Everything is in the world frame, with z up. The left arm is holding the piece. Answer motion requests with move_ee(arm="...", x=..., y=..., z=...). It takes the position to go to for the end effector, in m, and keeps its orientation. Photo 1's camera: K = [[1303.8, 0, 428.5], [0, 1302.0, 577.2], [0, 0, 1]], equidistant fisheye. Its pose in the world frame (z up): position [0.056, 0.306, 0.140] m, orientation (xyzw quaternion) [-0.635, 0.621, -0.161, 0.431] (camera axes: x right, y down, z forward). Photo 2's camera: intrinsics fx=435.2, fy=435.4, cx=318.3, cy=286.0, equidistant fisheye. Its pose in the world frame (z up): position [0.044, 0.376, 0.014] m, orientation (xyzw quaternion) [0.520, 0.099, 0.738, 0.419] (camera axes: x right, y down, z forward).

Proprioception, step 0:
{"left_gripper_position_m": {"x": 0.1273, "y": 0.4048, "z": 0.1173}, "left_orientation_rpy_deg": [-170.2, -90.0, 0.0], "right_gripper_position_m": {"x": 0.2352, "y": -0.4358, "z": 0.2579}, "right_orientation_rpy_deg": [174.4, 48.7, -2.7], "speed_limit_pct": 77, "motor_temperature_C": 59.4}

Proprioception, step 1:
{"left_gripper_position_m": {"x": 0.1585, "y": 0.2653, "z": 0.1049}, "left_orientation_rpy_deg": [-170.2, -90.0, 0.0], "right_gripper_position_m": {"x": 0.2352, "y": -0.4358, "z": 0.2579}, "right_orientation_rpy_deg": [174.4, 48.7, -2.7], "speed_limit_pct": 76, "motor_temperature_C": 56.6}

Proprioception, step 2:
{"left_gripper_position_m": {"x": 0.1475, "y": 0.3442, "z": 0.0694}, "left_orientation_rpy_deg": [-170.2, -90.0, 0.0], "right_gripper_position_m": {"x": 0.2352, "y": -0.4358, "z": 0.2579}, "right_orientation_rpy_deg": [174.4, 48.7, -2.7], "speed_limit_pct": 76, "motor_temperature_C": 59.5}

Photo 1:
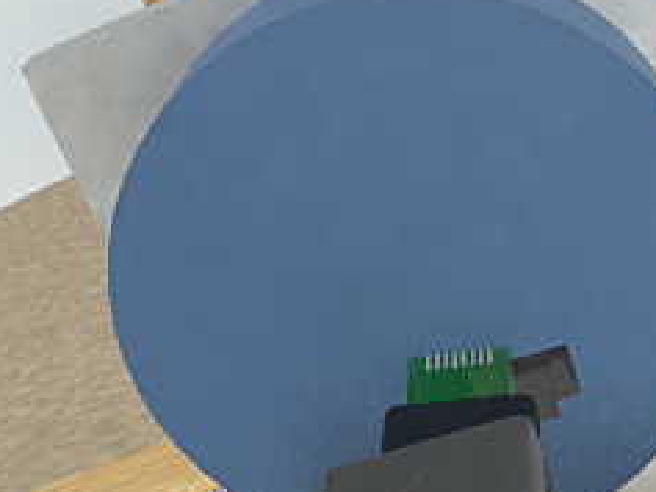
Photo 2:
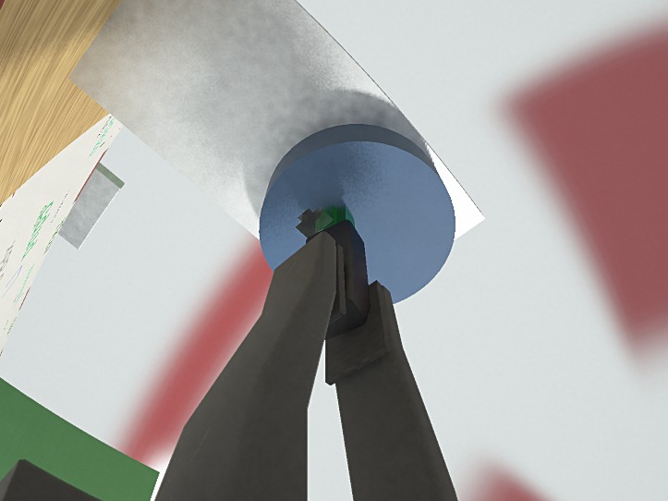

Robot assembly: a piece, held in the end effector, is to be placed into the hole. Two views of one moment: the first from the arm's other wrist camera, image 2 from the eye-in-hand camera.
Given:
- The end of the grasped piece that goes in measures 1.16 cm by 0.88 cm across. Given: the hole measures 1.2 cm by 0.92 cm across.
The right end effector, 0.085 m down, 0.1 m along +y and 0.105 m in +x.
move_ee(arm="right", x=0.3402, y=-0.3358, z=0.1729)
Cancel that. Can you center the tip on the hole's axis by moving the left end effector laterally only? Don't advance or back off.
move_ee(arm="left", x=0.1487, y=0.3377, z=0.0658)
